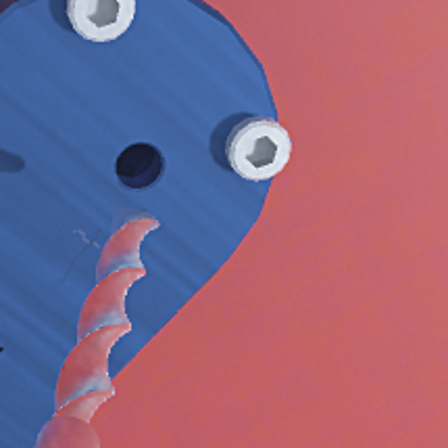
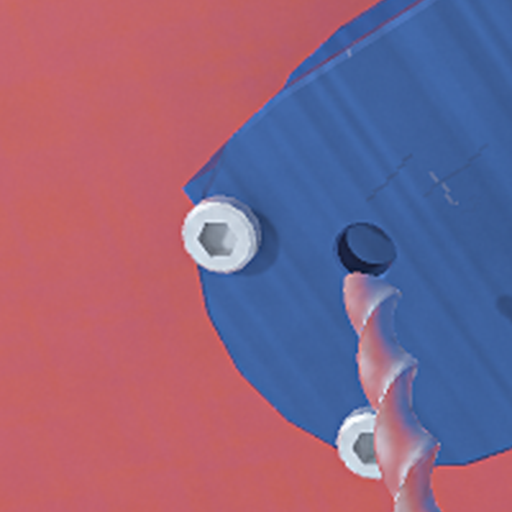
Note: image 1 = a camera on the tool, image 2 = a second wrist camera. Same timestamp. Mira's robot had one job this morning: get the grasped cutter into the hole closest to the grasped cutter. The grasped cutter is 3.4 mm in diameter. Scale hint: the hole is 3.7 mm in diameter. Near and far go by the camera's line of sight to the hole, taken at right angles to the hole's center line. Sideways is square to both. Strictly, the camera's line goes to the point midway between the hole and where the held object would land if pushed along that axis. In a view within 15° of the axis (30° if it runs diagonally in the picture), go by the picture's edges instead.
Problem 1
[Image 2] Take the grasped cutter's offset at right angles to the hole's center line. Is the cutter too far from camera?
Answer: No
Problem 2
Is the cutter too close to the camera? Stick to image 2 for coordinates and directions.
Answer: Yes.
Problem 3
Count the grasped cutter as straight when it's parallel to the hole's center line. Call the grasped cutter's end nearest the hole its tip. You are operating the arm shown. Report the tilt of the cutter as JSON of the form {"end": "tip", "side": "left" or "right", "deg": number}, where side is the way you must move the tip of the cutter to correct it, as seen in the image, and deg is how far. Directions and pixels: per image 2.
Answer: {"end": "tip", "side": "right", "deg": 18.5}
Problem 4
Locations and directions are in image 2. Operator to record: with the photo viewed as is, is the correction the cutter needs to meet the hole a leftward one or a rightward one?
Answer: Leftward
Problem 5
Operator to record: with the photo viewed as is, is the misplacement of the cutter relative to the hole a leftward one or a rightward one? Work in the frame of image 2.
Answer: Rightward
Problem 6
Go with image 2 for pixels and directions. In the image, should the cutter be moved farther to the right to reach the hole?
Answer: No
